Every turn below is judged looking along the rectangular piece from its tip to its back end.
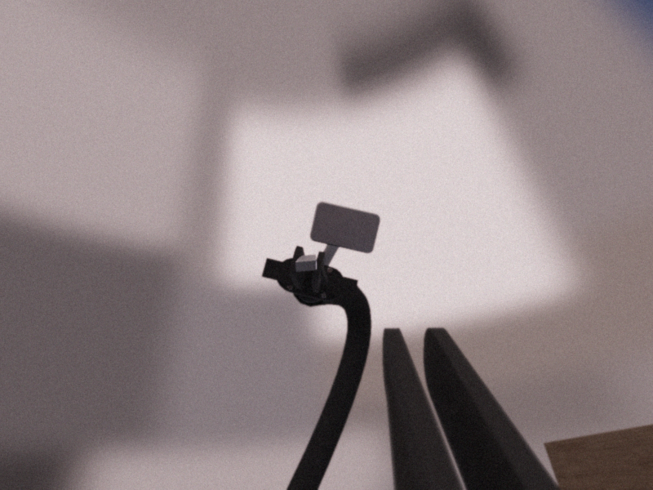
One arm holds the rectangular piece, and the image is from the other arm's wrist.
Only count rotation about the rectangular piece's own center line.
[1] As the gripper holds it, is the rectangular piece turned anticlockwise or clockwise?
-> anticlockwise
